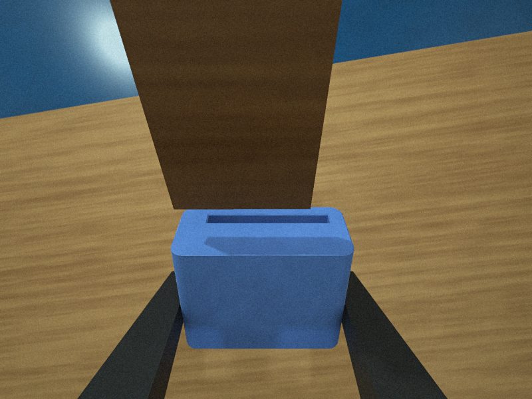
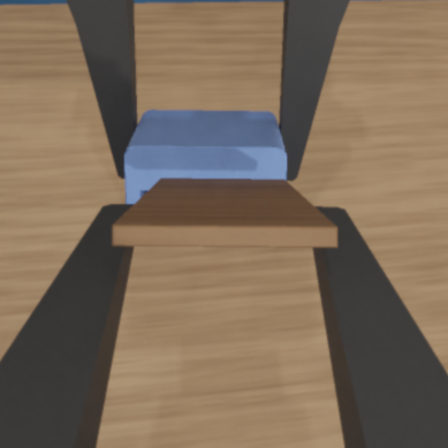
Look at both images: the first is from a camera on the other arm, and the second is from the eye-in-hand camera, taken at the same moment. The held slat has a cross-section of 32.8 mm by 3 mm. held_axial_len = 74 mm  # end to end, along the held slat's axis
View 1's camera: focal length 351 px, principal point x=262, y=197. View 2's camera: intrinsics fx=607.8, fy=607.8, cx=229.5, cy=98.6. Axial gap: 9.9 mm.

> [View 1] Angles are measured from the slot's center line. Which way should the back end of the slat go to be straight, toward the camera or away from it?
Away from the camera, by 18°.
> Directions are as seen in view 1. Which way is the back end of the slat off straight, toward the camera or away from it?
Toward the camera, by 18°.
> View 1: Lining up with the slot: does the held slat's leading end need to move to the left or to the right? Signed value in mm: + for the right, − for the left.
6.8
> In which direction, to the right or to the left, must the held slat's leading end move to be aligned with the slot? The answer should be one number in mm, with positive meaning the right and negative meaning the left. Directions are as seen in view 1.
6.8
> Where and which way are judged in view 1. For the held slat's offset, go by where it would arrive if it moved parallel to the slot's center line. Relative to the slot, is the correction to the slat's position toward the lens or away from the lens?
Away from the lens
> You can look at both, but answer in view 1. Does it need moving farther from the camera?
Yes.
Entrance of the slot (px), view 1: x=268, y=218
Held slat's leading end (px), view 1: x=242, y=205
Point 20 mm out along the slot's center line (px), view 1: x=269, y=152
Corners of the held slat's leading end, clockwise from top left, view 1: x=176, y=200, x=309, y=200, x=310, y=209, x=173, y=210
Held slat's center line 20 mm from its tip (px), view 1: x=237, y=140
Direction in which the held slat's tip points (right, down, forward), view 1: [0.01, 0.66, 0.75]
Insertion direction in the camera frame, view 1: [0.00, 0.86, 0.52]
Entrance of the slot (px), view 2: x=199, y=198
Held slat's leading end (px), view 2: x=222, y=184
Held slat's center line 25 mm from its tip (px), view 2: x=223, y=195
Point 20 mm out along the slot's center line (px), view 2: x=196, y=231
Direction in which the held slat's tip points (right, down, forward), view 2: [-0.02, 0.04, 1.00]
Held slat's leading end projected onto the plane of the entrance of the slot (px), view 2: x=222, y=170
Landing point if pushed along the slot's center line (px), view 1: x=243, y=237
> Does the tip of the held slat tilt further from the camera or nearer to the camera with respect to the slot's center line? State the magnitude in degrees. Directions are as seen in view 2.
Further, 18°
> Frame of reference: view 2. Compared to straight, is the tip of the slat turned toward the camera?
No
